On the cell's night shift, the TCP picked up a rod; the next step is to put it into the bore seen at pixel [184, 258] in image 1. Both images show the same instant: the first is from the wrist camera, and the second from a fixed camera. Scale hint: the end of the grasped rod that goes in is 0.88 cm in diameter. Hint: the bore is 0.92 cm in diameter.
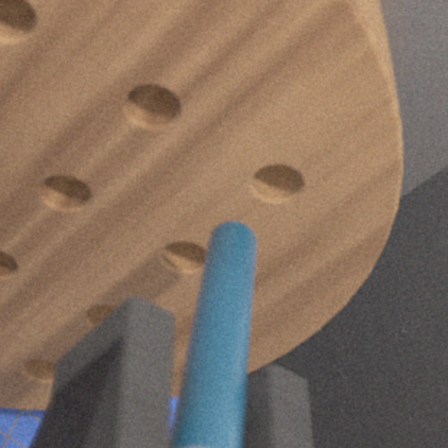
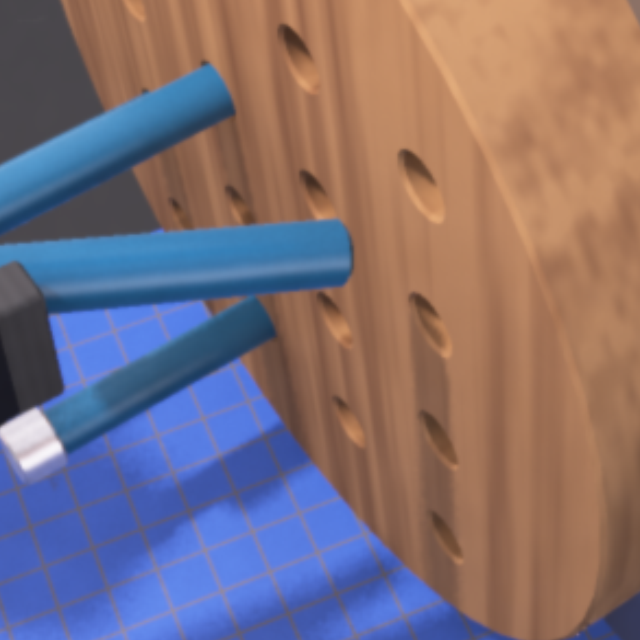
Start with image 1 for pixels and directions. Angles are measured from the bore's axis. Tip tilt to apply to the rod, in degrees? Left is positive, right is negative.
+3°
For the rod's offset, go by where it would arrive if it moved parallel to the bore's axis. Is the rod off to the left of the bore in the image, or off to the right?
It's off to the right.
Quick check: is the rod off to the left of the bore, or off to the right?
It's off to the right.
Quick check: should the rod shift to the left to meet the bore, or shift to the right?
It should shift to the left.
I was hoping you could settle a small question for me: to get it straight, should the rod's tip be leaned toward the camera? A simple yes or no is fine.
Yes
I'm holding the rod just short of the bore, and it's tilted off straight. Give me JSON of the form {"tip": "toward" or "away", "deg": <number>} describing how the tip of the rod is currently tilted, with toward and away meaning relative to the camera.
{"tip": "away", "deg": 23}
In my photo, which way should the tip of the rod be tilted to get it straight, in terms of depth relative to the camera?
Toward the camera
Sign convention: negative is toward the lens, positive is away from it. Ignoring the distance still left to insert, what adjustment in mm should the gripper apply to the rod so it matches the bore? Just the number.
18.3
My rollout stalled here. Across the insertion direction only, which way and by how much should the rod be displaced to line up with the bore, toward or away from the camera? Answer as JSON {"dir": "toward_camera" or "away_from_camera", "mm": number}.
{"dir": "away_from_camera", "mm": 18.3}
